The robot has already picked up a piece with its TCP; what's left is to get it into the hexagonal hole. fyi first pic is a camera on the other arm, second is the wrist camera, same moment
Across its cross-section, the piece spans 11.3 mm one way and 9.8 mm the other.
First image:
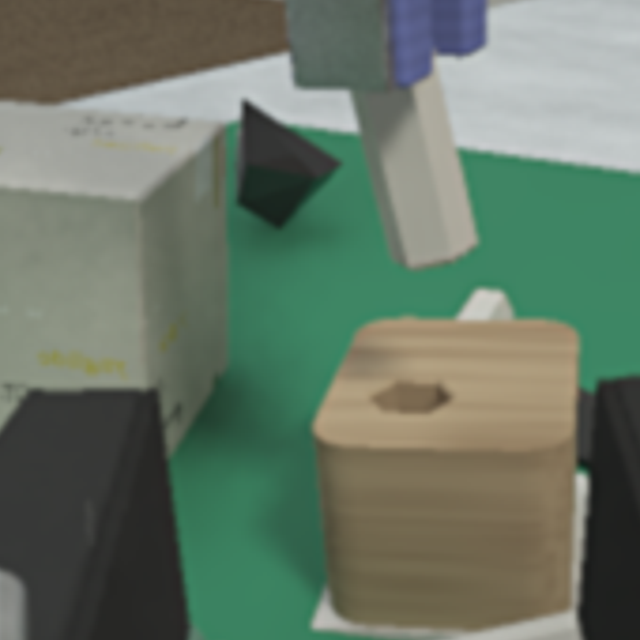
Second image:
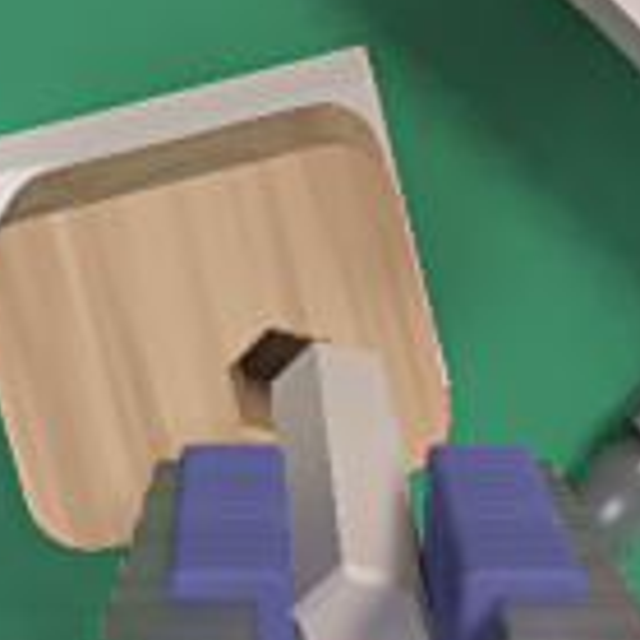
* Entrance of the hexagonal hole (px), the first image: [411, 395]
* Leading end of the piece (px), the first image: [435, 256]
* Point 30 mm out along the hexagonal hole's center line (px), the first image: [400, 186]
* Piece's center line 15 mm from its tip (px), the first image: [408, 142]
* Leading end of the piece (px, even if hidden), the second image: [332, 392]
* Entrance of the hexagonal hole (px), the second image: [284, 386]
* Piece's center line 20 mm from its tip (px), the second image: [348, 512]
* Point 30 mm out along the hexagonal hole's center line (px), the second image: [290, 488]
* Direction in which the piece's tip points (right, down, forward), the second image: [-0.03, -0.34, 0.94]
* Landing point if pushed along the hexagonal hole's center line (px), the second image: [323, 326]
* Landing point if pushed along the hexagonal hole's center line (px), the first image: [441, 412]
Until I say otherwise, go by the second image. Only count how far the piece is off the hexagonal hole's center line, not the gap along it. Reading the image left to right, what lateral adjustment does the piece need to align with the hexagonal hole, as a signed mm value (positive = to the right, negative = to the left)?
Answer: -4 mm
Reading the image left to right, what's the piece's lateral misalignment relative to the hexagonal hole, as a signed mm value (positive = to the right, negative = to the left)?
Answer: +4 mm
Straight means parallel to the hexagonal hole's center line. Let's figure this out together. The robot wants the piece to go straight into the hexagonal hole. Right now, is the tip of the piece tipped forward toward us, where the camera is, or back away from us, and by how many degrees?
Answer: Forward toward us, 11 degrees.
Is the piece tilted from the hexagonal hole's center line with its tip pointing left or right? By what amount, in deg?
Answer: 1° left
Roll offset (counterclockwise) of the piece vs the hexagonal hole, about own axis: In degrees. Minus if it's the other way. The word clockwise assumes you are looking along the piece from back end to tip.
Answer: +2
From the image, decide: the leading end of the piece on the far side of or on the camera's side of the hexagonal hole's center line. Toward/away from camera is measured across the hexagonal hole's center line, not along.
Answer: Camera's side
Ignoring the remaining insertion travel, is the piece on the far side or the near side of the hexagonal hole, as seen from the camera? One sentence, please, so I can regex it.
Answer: It is on the near side.
